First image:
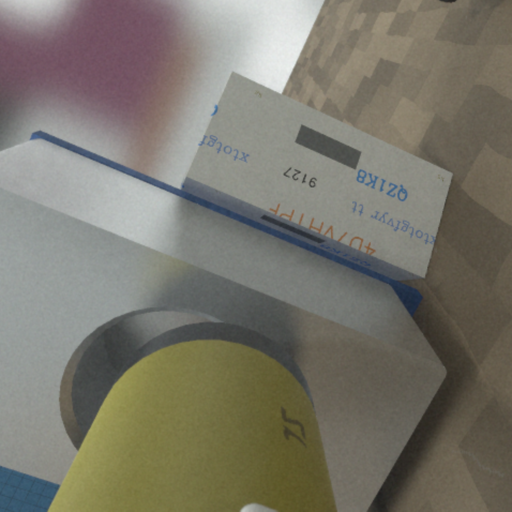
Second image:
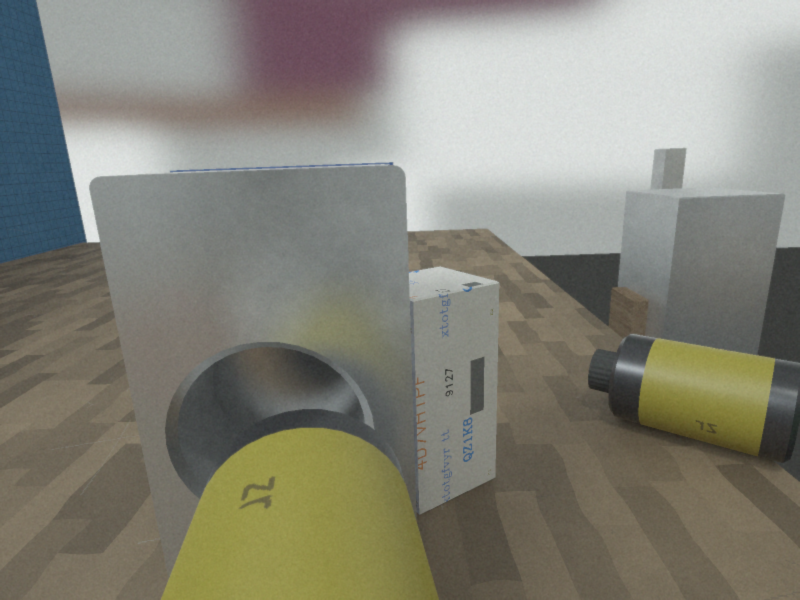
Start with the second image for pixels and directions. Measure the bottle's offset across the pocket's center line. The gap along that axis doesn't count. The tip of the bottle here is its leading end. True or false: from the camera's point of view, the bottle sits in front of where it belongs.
False
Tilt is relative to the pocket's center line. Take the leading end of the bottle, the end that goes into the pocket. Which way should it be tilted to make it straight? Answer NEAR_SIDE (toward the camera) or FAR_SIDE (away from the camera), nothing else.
NEAR_SIDE
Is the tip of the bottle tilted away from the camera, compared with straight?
Yes
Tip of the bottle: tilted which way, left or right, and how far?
4° to the left
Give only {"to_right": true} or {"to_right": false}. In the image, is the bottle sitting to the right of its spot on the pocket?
{"to_right": true}
